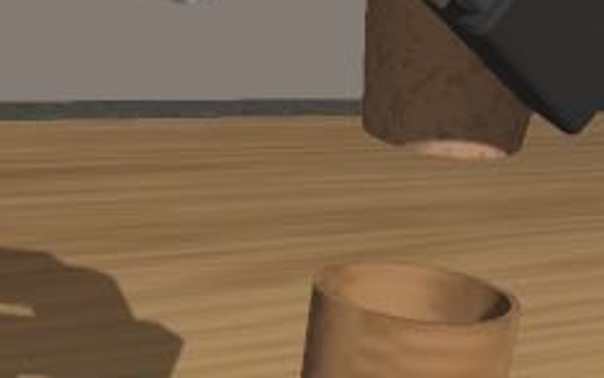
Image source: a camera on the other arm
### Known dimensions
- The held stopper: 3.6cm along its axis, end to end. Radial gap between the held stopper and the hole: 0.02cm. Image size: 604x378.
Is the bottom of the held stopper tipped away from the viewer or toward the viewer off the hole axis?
away
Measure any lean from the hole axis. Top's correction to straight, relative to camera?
4° away from the camera.
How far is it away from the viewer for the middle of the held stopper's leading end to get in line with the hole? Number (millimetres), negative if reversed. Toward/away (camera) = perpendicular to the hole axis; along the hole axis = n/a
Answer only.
0.0
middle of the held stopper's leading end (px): (441, 134)
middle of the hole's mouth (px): (416, 291)
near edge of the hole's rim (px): (412, 319)
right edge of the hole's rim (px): (511, 305)
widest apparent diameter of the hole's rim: 190 px
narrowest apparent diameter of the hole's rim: 53 px
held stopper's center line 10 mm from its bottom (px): (455, 50)
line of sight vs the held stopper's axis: 76°
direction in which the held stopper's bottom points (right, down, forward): [-0.10, 0.89, 0.44]
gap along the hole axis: 19.6 mm
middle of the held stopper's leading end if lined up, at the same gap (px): (441, 134)
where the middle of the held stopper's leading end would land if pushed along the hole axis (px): (416, 291)
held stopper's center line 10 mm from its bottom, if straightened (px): (455, 48)
